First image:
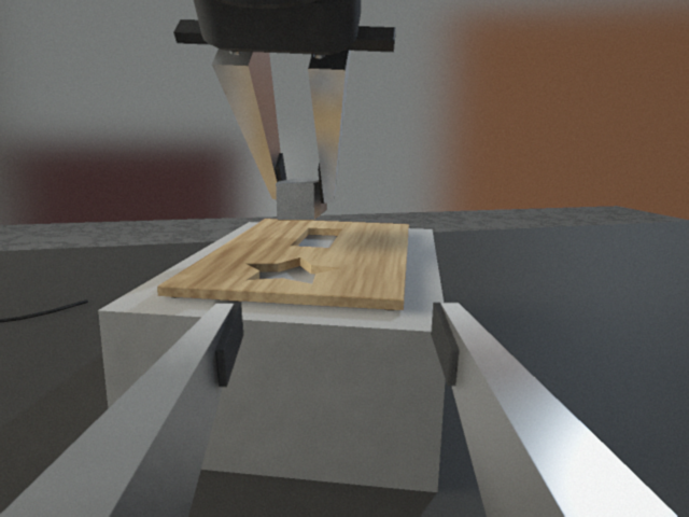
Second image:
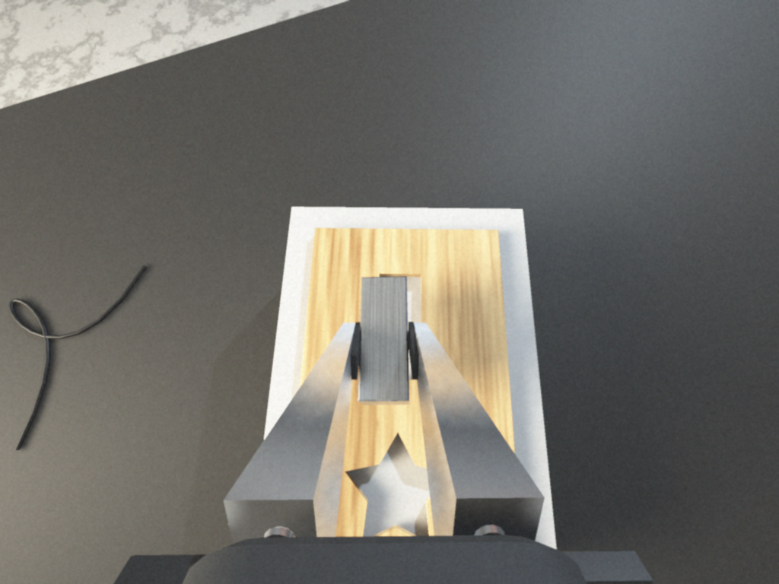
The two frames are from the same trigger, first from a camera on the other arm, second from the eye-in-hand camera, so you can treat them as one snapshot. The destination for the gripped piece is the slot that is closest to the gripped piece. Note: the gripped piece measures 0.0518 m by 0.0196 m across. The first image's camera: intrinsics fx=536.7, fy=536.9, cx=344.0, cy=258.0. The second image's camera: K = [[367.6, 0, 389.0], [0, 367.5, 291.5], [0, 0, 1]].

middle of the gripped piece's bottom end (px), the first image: [304, 215]
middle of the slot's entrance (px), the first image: [318, 236]
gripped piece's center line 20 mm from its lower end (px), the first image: [303, 179]
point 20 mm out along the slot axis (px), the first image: [318, 203]
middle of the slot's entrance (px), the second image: [399, 324]
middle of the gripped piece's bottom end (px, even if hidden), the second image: [386, 345]
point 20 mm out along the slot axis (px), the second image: [399, 314]
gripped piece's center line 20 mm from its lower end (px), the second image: [383, 334]
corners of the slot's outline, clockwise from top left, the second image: [379, 273], [421, 274], [421, 379], [375, 378]
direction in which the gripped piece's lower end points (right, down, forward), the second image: [0.06, 0.36, 0.93]
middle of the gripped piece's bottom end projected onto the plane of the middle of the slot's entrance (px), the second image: [387, 350]
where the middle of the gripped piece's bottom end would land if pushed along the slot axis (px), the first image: [304, 241]

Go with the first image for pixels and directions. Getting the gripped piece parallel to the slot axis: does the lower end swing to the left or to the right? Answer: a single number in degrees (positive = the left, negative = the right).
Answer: 1

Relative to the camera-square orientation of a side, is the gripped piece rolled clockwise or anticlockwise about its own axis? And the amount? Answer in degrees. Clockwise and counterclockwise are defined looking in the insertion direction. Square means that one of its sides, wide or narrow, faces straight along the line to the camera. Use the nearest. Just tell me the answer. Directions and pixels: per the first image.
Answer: clockwise, 10°

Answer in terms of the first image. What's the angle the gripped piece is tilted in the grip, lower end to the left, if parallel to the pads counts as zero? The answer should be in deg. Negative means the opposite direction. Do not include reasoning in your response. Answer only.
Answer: -4

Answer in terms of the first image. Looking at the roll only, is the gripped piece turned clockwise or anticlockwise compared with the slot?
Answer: anticlockwise

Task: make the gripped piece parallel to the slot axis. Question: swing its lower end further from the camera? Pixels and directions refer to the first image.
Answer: yes

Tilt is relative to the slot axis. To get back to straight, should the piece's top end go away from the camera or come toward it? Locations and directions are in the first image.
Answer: Toward

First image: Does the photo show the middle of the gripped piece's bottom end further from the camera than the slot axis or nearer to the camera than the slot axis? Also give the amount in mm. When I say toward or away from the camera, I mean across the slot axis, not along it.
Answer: nearer, 12.3 mm

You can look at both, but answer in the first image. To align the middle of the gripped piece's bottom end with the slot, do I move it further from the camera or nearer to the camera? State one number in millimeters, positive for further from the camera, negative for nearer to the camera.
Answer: 12.3

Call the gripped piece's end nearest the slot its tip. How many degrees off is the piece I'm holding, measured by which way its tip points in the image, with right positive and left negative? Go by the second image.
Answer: 2°

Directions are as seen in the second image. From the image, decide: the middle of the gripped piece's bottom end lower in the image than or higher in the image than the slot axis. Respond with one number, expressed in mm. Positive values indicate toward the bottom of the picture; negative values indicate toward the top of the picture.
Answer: 13.4

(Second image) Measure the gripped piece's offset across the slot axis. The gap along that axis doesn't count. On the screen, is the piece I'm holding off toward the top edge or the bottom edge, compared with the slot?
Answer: bottom
